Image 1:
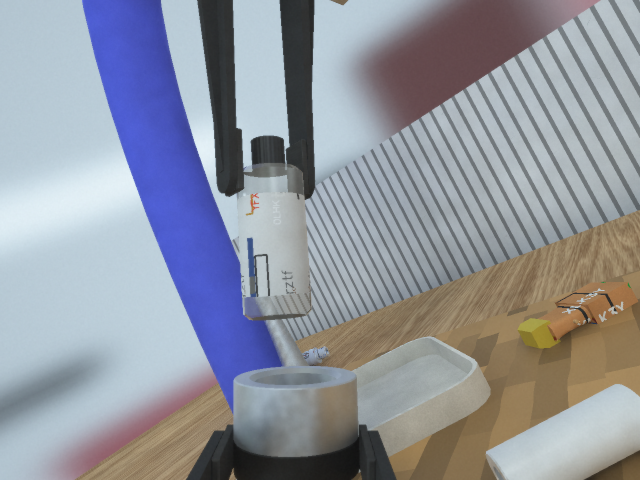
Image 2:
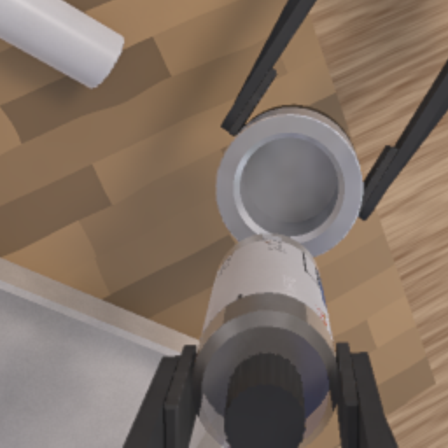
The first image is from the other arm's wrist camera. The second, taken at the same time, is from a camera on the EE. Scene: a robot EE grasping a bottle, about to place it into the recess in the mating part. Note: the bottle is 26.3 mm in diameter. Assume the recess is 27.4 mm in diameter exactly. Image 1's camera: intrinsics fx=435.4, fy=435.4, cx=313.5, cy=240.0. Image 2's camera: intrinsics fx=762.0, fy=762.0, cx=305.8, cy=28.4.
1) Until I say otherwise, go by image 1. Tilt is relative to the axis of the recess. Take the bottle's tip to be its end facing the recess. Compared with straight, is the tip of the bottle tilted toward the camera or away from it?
The tip is tilted 2° away from the camera.

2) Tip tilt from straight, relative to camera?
2° away from the camera.

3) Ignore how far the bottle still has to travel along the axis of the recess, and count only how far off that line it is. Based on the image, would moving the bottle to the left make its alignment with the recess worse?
Yes

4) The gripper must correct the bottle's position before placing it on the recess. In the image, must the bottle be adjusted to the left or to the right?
To the right

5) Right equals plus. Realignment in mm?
5.9 mm

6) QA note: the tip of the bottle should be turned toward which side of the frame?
Left

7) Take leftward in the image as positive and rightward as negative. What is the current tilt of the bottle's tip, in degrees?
-3°

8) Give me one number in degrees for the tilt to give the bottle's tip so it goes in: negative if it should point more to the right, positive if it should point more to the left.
+3°

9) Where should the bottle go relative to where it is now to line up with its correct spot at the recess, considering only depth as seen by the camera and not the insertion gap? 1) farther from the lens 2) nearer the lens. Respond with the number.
2
